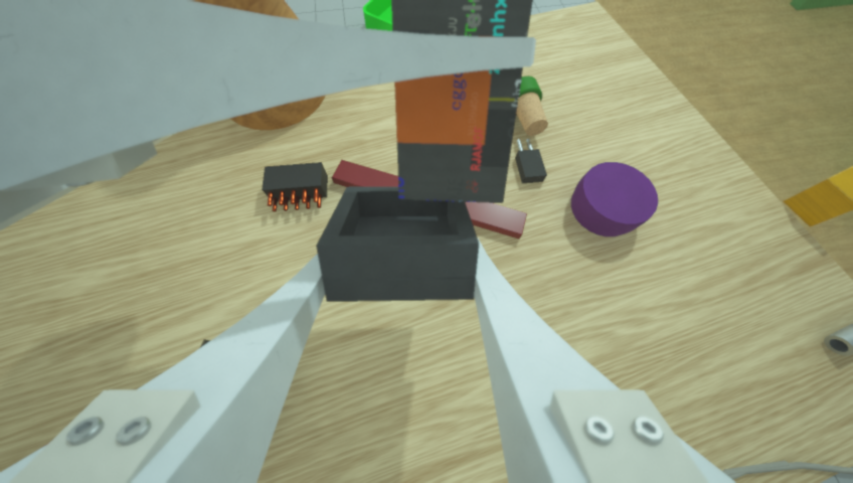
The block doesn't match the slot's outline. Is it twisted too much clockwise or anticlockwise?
clockwise
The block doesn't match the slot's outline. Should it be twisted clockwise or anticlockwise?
anticlockwise
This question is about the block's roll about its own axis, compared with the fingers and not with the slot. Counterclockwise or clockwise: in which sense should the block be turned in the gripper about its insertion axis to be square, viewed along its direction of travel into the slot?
Counterclockwise
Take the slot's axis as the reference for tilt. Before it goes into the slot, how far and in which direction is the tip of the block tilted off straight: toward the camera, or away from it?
2° away from the camera
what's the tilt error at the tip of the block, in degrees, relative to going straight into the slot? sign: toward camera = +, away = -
-2°
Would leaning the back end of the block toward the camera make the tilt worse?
Yes
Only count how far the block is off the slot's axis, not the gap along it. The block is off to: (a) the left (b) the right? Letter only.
b
